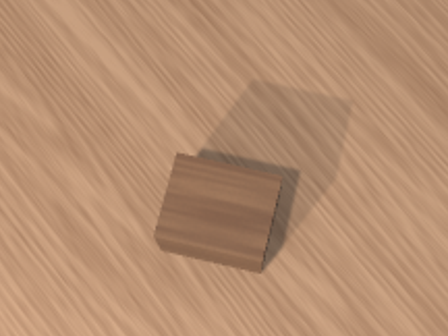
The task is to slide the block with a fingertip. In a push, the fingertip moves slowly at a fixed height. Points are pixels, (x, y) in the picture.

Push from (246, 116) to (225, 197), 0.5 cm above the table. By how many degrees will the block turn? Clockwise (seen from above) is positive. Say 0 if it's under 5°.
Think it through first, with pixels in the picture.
In the picture, it goes mostly down.
The center of mass is at (219, 214). Projected to the push's height, it's at (220, 218).
The push's line passes through the center of mass.
Pushing down, through the center of mass, slides it with almost no turn.
Answer: 0
